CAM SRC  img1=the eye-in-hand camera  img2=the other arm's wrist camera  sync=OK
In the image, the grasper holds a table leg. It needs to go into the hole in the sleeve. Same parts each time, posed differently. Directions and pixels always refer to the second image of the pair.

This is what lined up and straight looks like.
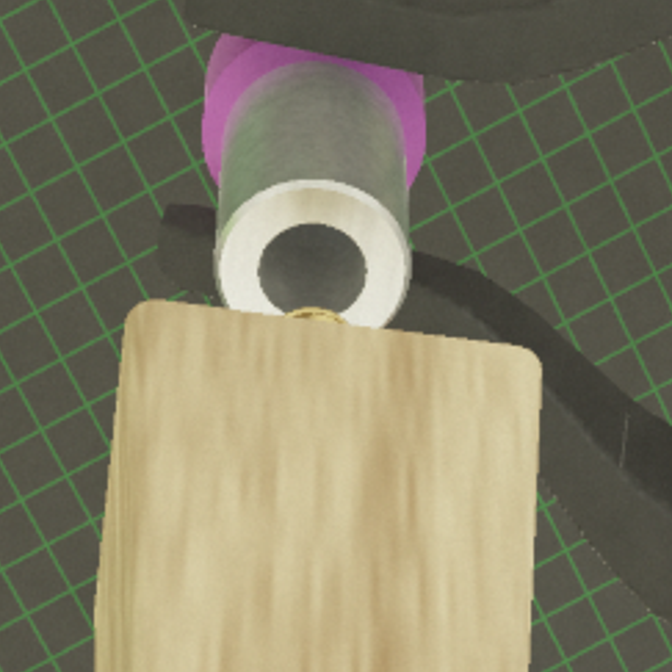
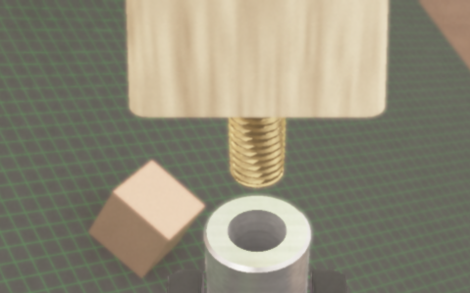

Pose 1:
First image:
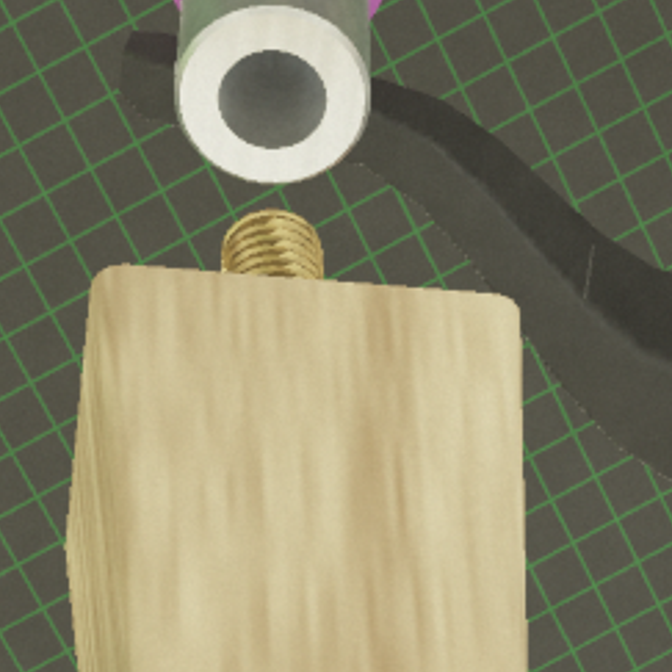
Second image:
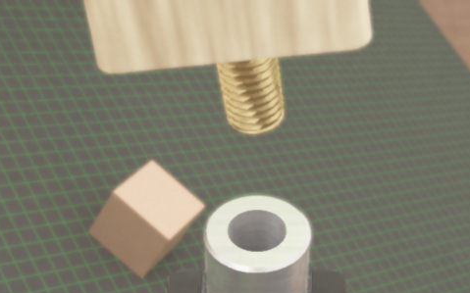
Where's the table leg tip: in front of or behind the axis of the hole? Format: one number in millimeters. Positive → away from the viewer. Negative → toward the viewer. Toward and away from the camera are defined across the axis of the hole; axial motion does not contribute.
-0.2

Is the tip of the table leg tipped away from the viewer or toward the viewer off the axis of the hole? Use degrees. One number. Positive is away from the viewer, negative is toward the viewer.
4.3
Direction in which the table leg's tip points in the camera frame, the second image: [0.12, 0.59, 0.80]

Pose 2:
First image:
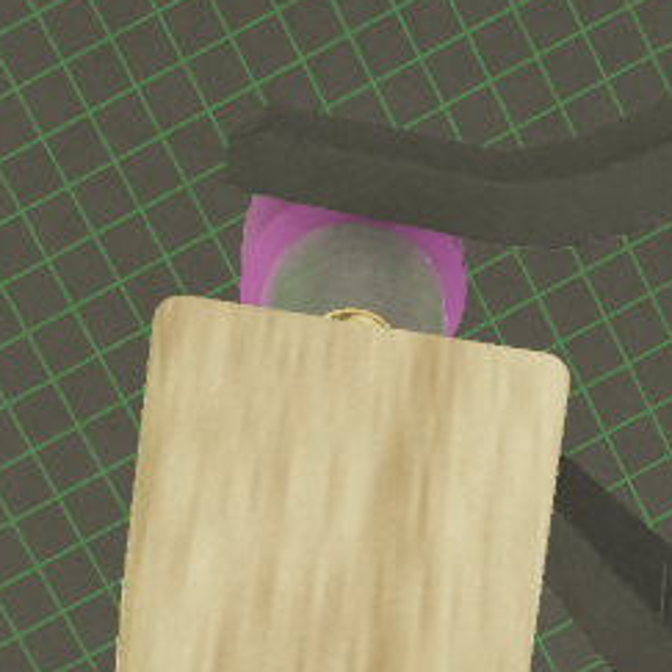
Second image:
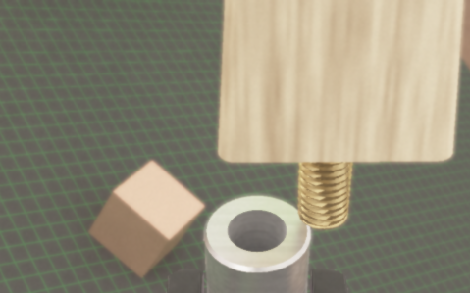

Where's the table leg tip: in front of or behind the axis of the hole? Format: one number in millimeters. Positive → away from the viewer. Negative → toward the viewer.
1.7

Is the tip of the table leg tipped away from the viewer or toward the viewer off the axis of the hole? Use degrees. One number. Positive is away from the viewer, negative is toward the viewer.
-3.5
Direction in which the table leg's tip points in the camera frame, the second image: [0.01, 0.70, 0.71]

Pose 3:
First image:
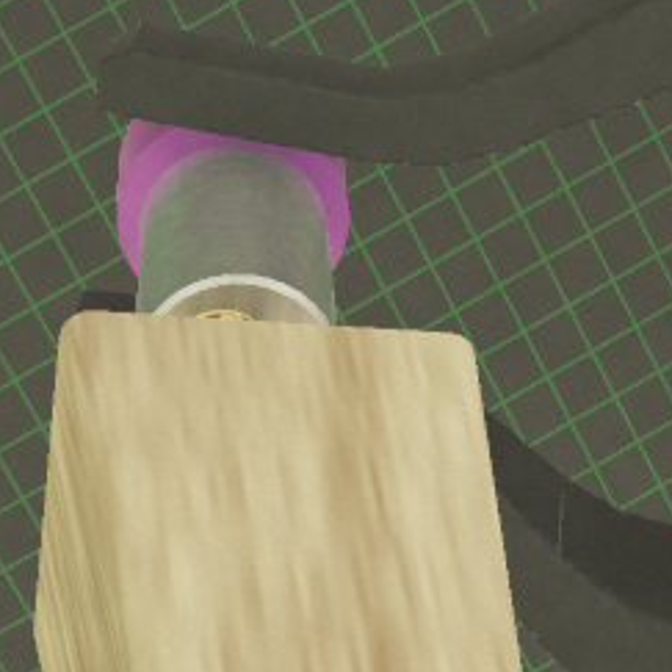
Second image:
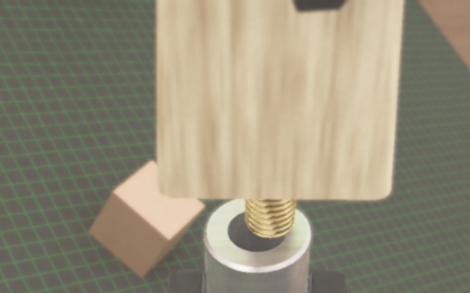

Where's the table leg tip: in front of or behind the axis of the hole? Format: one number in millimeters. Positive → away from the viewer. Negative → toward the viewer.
1.3

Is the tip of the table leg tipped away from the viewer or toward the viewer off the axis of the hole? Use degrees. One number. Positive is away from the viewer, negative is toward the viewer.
4.8
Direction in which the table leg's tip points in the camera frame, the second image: [-0.01, 0.59, 0.81]

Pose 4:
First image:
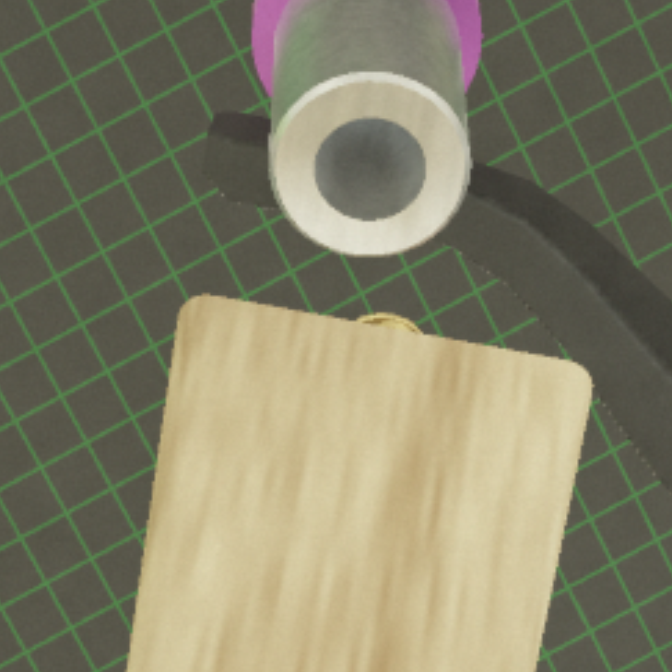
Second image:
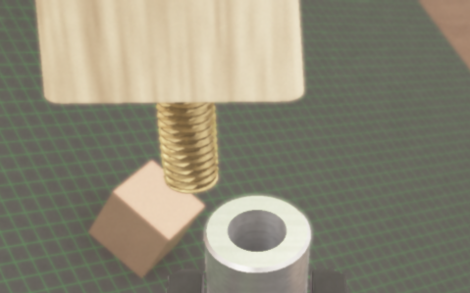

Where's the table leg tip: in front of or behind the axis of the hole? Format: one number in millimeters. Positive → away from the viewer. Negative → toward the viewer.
-1.5

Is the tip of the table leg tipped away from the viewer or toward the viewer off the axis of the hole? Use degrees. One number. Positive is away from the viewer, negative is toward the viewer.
-6.1
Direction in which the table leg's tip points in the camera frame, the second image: [0.01, 0.73, 0.68]
